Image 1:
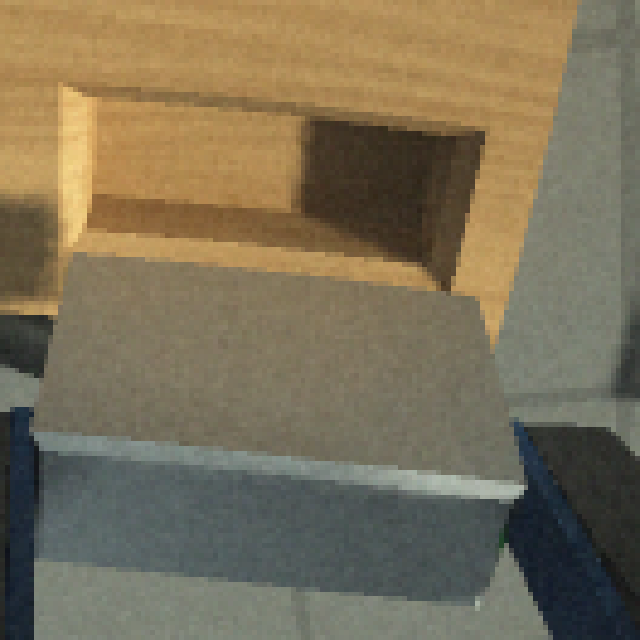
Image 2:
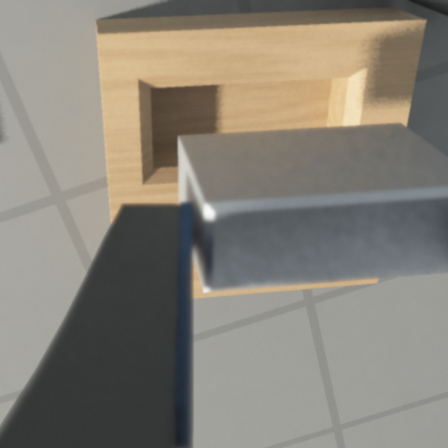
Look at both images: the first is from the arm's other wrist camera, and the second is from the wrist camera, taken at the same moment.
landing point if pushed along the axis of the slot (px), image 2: (252, 120)
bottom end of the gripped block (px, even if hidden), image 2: (286, 165)
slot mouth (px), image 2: (251, 127)
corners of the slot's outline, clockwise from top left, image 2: (151, 91), (353, 80), (342, 160), (154, 172)
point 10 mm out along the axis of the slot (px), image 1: (269, 249)
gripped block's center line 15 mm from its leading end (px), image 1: (270, 460)
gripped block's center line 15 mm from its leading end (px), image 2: (323, 215)
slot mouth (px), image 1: (266, 191)
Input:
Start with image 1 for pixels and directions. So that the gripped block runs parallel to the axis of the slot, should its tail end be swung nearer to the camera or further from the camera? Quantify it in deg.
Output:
0.0°
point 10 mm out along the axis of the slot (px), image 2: (267, 149)
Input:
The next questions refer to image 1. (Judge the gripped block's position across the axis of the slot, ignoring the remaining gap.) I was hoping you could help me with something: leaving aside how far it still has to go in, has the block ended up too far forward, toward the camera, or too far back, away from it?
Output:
back
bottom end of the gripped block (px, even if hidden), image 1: (268, 326)
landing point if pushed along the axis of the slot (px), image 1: (265, 203)
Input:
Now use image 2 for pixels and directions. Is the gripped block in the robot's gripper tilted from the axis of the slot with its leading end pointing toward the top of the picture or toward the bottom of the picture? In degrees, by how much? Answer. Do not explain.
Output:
0.0°
